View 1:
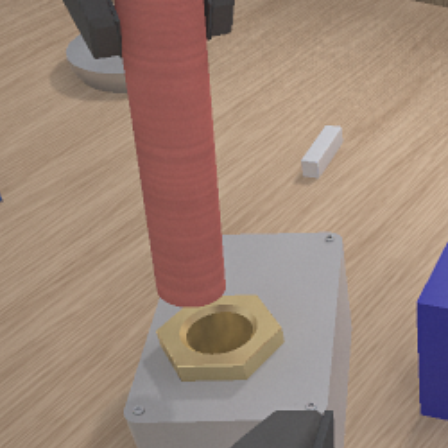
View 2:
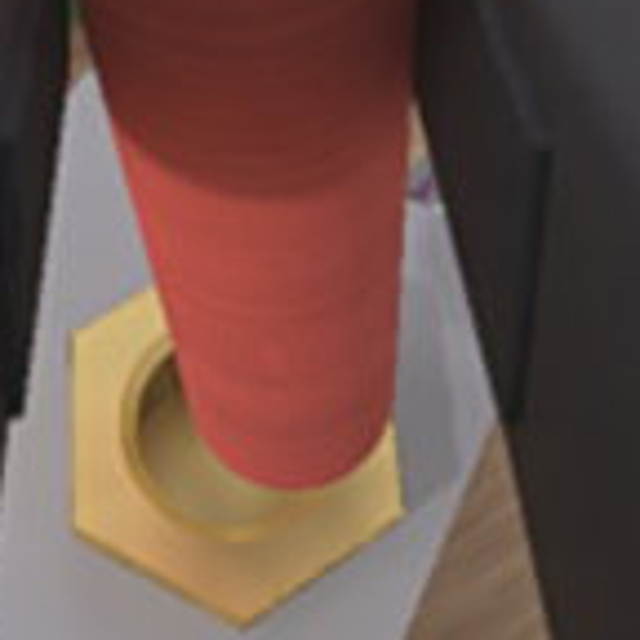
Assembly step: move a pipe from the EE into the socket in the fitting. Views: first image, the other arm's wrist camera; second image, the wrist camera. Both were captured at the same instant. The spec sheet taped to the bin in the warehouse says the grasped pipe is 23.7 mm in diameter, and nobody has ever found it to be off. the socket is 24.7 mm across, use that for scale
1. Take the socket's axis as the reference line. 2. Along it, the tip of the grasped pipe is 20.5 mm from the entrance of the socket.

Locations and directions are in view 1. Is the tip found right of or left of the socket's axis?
left
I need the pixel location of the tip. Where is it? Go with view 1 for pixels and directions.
(191, 287)
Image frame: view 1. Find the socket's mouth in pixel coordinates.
(218, 328)
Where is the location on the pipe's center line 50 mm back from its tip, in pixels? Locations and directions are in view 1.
(176, 156)
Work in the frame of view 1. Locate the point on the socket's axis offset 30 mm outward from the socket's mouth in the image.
(201, 261)
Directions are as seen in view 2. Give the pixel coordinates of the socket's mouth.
(233, 421)
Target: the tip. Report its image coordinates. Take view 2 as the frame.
(291, 384)
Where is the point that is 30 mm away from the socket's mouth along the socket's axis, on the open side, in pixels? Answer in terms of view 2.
(248, 351)
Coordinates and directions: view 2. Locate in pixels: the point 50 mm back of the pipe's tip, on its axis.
(272, 212)
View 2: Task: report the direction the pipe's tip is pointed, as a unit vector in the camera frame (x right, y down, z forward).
[0.09, 0.55, 0.83]
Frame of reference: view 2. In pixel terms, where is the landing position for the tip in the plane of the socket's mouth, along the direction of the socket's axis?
(277, 430)
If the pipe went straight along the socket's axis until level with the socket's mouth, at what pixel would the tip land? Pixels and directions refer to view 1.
(203, 331)
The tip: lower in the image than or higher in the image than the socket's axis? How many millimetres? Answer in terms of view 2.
lower, 1.0 mm
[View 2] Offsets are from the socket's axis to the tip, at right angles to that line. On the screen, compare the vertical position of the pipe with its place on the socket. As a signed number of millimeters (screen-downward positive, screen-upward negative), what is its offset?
+1.0 mm
